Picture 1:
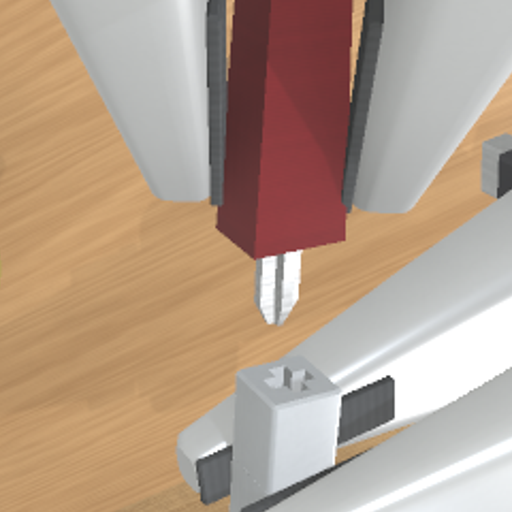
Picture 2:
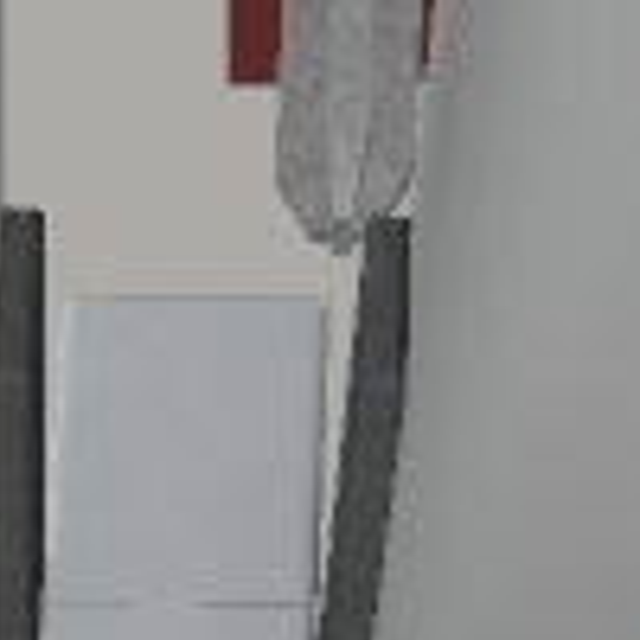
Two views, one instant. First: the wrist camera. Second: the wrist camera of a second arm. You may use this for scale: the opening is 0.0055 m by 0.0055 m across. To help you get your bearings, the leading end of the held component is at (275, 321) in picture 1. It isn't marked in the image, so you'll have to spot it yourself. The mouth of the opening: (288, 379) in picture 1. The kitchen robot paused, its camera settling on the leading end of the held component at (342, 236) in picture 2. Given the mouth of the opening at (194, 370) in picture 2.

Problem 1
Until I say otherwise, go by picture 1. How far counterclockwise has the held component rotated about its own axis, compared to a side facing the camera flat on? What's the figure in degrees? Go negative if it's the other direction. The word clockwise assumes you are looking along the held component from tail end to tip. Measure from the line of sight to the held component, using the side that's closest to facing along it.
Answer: 31
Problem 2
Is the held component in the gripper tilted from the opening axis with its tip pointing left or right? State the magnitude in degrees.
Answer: Right, 1°
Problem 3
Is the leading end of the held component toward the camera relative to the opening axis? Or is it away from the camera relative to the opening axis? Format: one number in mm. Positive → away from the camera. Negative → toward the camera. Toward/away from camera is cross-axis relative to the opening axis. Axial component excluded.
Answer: 4
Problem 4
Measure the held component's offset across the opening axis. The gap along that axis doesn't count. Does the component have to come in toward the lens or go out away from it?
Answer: in
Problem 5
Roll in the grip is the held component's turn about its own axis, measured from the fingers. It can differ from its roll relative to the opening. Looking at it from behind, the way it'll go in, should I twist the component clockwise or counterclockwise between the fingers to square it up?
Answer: clockwise
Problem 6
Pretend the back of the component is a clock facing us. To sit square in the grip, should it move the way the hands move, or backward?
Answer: It should move the way the hands move, 31°.
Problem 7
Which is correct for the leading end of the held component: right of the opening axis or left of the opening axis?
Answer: Left
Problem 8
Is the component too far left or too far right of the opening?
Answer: left
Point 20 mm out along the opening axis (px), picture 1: (301, 211)
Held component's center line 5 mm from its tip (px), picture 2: (347, 113)
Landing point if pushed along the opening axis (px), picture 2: (337, 358)
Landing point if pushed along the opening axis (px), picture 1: (272, 357)
